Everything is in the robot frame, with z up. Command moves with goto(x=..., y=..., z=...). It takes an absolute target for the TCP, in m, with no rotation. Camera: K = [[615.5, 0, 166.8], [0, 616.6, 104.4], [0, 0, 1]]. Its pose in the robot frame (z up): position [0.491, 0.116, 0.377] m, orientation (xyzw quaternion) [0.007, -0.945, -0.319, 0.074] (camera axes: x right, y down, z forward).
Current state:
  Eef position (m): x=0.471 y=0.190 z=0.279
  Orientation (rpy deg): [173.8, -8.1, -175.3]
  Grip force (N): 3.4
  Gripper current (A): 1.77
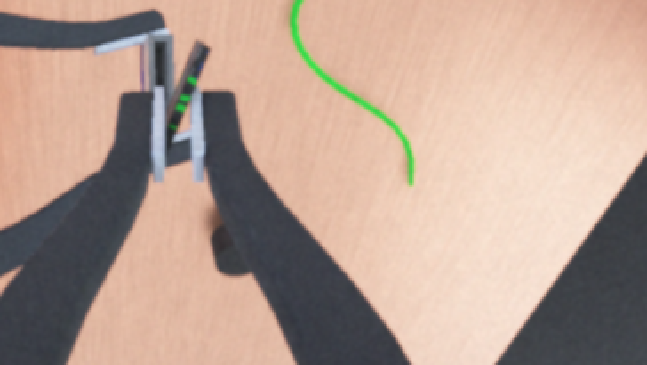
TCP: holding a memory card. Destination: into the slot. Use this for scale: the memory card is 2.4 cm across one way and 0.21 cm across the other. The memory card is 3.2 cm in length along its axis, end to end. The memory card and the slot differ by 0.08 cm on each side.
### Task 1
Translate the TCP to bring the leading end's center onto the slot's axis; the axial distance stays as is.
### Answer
goto(x=0.472, y=0.188, z=0.277)
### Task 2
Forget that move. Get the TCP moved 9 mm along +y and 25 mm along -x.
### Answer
goto(x=0.446, y=0.199, z=0.279)
